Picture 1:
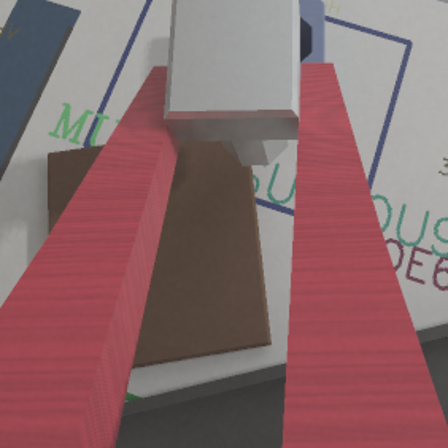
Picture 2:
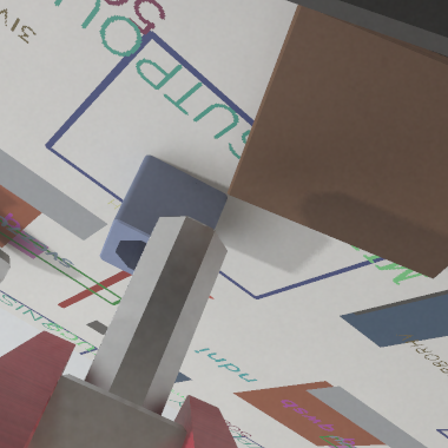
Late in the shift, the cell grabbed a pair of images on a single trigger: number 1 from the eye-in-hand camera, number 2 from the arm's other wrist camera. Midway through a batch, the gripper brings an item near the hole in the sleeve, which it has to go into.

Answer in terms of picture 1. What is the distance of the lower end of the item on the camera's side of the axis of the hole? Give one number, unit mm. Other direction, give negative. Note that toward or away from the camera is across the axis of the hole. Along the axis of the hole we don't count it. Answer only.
21.9
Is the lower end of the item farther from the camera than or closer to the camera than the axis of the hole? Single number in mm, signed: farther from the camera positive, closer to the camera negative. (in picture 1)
-21.9
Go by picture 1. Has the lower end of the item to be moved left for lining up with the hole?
no
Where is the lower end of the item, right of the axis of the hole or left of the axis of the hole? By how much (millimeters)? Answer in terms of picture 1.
9.8 mm left
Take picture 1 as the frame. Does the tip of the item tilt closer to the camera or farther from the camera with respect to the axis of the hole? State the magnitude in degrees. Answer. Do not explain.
0.0 degrees
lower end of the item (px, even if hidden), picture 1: (256, 133)
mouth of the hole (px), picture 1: (281, 39)
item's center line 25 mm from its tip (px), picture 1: (247, 102)
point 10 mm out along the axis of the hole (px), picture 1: (279, 24)
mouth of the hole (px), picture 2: (147, 260)
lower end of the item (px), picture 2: (190, 237)
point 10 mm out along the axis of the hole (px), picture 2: (130, 297)
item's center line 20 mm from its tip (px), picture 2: (153, 325)
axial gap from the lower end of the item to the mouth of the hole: 3.5 mm
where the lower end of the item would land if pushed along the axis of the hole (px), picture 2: (197, 223)
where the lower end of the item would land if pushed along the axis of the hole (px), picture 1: (257, 137)
